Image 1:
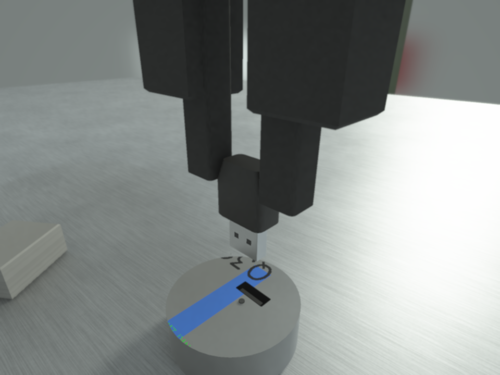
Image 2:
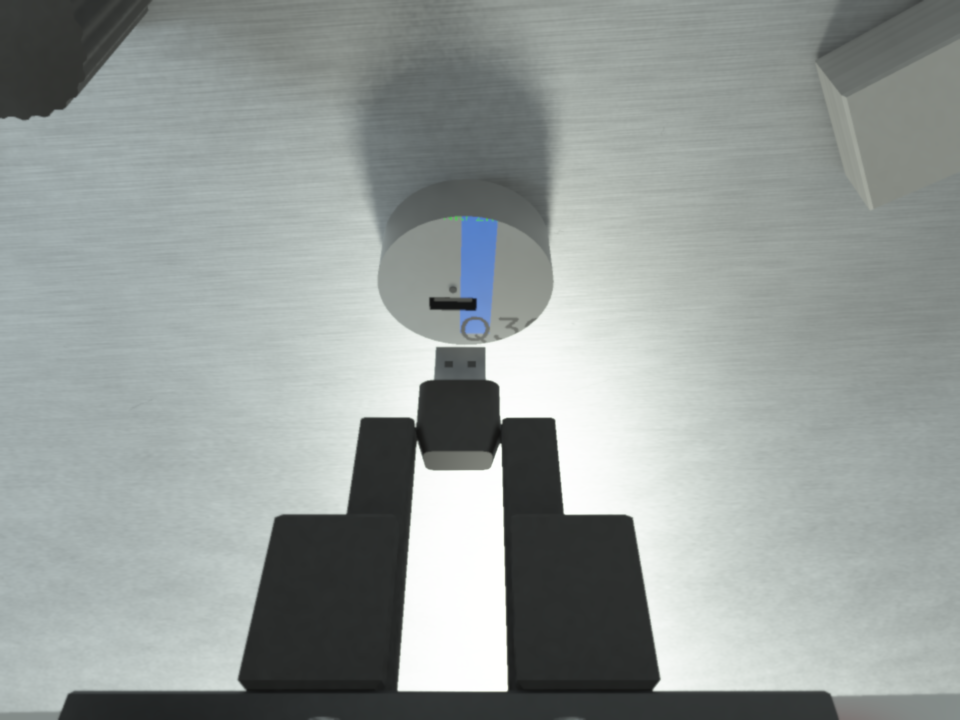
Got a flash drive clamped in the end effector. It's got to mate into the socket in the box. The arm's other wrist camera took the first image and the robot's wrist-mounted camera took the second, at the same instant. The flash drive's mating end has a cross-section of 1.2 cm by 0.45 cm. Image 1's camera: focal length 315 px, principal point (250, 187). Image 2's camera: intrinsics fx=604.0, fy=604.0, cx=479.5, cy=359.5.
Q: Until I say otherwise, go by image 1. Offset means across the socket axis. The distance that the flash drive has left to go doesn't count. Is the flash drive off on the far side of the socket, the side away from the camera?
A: Yes
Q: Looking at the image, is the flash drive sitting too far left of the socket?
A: Yes
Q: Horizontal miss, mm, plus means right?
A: -1.9 mm
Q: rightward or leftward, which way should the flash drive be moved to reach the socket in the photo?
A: rightward
